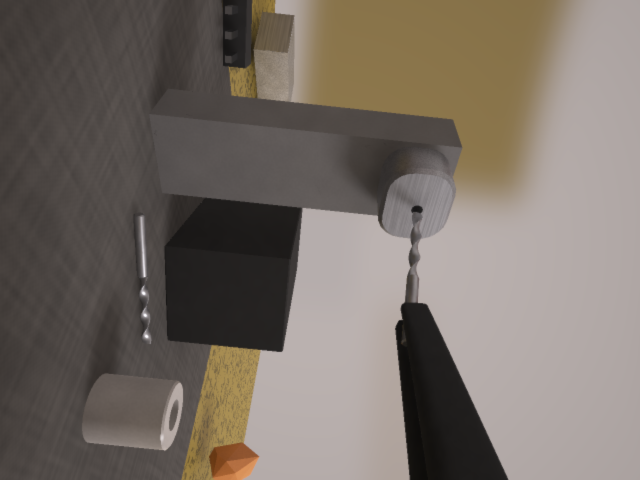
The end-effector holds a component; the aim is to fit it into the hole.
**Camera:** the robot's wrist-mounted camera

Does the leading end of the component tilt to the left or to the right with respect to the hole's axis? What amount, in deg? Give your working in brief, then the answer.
Leading end at (417, 214)
30 mm back along its center line: (413, 278)
If it were straight, that would be at (427, 274)
The difference has a component of 14.7 px to the left
At about 3.3 px/mm, that's 14.7 / 3.3 = 4.5 mm
Its rear end leans asin(4.5 / 30) = 9° that way, so its leading end points to the right
Final answer: right, 9°

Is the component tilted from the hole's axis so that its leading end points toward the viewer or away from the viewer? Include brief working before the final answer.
Leading end at (417, 214)
30 mm back along its center line: (413, 278)
If it were straight, that would be at (427, 274)
The difference has a component of 3.3 px away from the viewer
At about 2.28 px/mm, that's 3.3 / 2.28 = 1.4 mm
Its rear end leans asin(1.4 / 30) = 3° that way, so its leading end points toward the viewer
Final answer: toward

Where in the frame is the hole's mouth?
(416, 210)

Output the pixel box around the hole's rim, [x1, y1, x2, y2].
[411, 205, 422, 214]

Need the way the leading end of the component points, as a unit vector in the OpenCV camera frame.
[0.19, -0.70, 0.69]

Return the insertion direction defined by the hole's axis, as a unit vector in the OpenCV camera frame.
[0.06, -0.65, 0.76]

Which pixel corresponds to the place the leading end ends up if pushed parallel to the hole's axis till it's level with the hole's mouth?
(417, 209)

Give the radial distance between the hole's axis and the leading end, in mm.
0.1 mm
